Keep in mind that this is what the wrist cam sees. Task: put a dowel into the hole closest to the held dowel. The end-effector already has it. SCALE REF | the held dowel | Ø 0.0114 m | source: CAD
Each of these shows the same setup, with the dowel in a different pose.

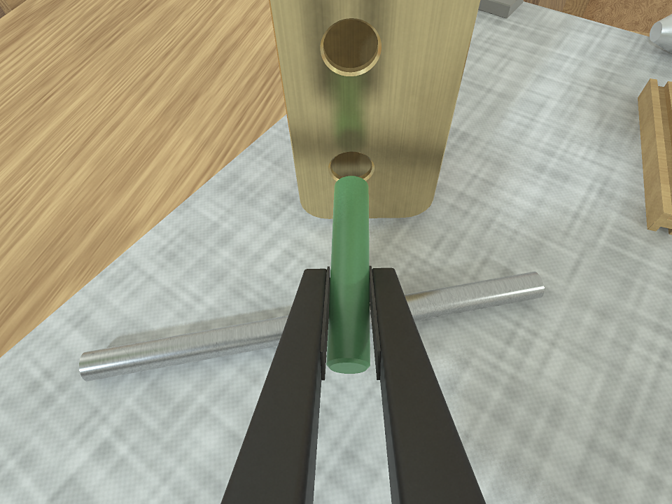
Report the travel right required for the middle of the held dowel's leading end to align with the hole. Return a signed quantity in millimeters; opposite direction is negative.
0
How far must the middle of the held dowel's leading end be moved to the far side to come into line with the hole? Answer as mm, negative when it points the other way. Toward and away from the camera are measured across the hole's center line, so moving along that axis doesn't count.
+3
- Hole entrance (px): (351, 168)
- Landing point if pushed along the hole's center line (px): (351, 162)
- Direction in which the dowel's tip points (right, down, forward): [0.03, -0.85, 0.53]
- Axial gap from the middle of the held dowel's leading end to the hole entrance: 11 mm

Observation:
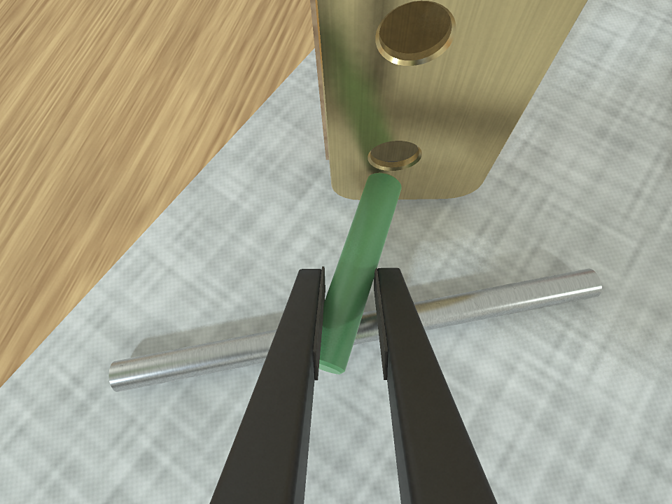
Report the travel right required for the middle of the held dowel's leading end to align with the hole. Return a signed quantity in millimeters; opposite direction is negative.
+3
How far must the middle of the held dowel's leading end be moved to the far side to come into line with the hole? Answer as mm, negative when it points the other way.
-10
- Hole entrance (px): (394, 156)
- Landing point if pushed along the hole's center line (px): (384, 173)
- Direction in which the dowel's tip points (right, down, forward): [0.31, -0.87, 0.39]
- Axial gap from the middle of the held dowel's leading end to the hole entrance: 3 mm
